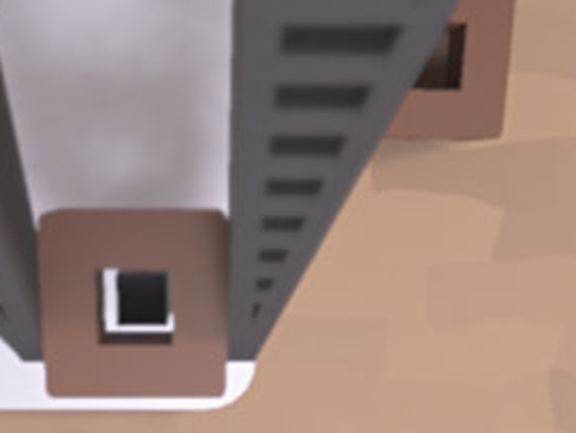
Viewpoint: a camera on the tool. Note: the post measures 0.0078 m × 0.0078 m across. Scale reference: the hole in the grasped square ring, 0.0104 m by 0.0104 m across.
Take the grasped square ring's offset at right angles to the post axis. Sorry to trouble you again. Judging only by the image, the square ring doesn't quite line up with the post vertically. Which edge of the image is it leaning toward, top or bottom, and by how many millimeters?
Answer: Top, 1 mm
